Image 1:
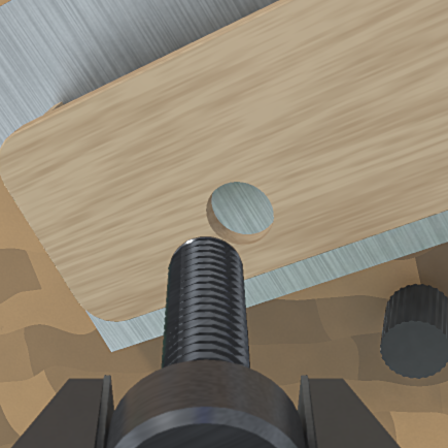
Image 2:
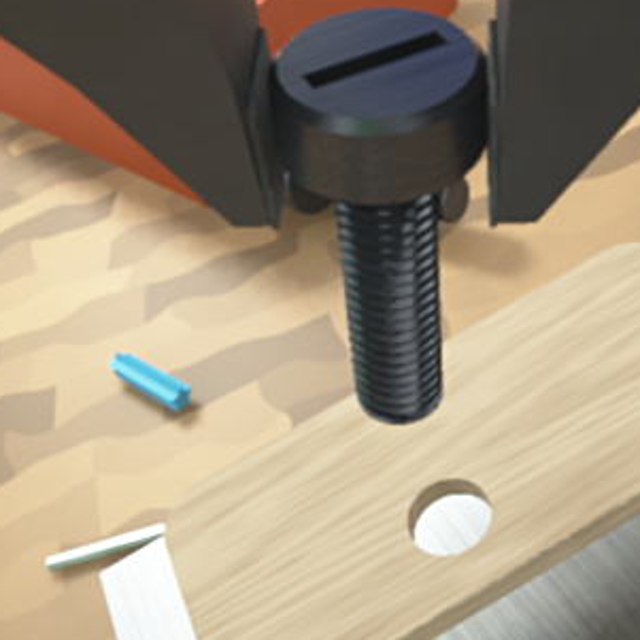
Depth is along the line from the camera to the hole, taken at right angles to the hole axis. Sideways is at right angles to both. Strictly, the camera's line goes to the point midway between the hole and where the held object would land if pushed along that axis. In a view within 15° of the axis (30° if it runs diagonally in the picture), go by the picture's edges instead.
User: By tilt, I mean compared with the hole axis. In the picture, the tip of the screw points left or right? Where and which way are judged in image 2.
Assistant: left
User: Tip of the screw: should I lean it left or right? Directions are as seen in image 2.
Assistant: Right.
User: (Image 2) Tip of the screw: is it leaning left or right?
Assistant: Left.
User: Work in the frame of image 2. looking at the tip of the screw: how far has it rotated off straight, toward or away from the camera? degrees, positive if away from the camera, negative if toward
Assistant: +4°
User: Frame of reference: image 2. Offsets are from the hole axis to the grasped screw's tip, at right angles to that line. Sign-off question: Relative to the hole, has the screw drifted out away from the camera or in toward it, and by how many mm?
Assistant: Out away from the camera, 3 mm
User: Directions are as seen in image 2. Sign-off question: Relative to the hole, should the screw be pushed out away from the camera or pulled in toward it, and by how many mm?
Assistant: In toward the camera, 3 mm
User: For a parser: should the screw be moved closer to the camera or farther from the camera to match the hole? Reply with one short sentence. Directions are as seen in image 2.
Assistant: It should be moved closer to the camera.
